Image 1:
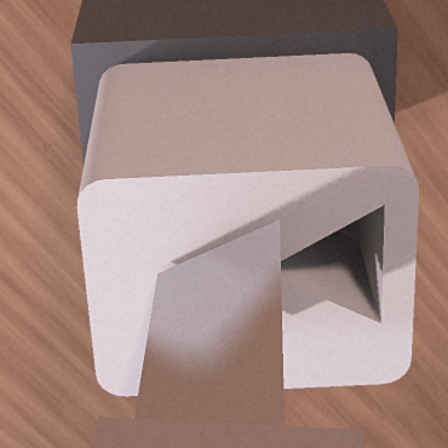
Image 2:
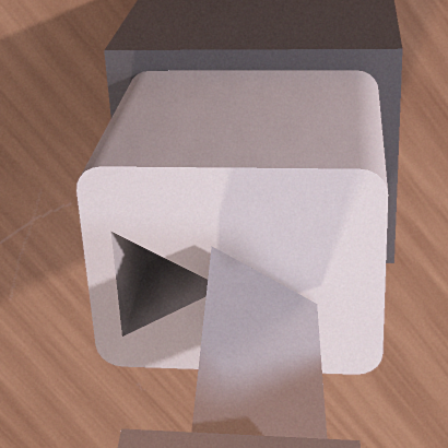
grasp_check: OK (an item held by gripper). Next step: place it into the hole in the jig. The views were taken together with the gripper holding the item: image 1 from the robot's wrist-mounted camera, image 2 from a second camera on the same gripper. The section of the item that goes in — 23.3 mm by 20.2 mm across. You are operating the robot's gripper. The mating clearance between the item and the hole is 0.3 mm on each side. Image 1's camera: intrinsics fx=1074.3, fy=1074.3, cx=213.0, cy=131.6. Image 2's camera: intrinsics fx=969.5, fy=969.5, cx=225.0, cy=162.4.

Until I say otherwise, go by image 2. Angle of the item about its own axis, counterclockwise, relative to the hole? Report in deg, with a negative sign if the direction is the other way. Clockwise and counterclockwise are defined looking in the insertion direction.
-4
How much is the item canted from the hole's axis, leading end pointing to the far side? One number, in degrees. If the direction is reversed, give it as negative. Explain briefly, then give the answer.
If it were straight, the item would be seen about 34° from end-on
It's seen about 34° from end-on
Its tail end leans 34 - 34 = 0°
Answer: 0
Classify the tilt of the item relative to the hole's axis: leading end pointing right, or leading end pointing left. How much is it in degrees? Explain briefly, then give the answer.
Leading end at (245, 300)
30 mm back along its center line: (241, 405)
If it were straight, that would be at (229, 405)
The difference has a component of 11.7 px right
At about 6.2 px/mm, that's 11.7 / 6.2 = 1.9 mm
Its tail end leans asin(1.9 / 30) = 4° that way, so its leading end points left
Answer: Left, 4°
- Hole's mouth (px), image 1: (342, 267)
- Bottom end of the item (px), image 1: (236, 277)
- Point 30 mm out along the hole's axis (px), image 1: (368, 379)
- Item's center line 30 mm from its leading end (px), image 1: (231, 392)
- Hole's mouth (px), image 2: (152, 286)
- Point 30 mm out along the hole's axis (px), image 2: (120, 385)
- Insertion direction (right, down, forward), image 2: [0.11, -0.44, 0.89]
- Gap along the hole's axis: 2.7 mm
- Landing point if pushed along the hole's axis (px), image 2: (247, 292)
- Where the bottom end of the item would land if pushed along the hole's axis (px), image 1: (235, 268)
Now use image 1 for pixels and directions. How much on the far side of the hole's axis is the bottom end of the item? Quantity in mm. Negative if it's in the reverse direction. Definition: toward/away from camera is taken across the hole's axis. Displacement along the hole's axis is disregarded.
-3.1
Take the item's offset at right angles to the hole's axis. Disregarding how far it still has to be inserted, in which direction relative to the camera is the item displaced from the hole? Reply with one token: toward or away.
toward
